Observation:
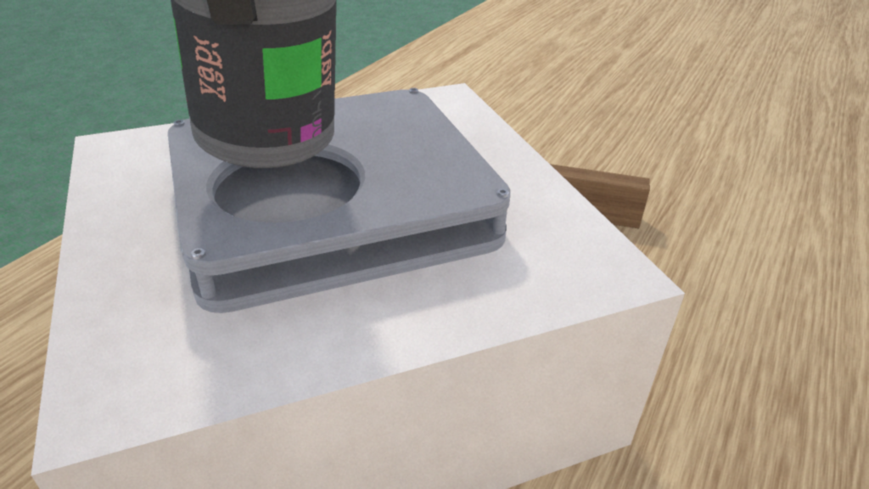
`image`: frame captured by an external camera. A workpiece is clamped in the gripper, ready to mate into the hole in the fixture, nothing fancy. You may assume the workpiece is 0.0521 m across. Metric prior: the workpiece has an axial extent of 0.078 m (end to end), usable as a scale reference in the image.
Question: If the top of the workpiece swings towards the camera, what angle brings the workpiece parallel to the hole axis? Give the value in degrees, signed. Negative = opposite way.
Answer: -6
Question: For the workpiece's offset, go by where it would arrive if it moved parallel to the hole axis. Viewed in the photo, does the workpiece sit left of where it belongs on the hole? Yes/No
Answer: Yes
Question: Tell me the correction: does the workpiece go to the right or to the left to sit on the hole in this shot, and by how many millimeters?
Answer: To the right, 5.7 millimeters
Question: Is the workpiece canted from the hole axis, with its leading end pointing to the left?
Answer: Yes
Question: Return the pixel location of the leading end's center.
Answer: [265, 131]
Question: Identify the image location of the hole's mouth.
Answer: [287, 177]
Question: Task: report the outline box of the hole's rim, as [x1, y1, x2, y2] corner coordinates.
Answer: [211, 143, 359, 219]
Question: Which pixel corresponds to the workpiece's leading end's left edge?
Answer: [198, 133]
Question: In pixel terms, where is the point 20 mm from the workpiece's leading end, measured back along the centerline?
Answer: [261, 83]
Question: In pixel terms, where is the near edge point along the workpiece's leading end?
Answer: [269, 168]
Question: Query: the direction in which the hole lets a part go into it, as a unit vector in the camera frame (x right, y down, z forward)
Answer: [-0.02, 0.79, 0.61]
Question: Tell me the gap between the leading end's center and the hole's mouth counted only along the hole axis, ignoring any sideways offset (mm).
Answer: 20.8 mm
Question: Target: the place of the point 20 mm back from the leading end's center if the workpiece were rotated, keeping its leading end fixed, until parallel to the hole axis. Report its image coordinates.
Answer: [257, 81]
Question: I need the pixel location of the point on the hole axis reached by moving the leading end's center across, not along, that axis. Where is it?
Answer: [280, 130]
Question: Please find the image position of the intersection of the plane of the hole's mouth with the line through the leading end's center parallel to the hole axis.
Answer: [272, 178]
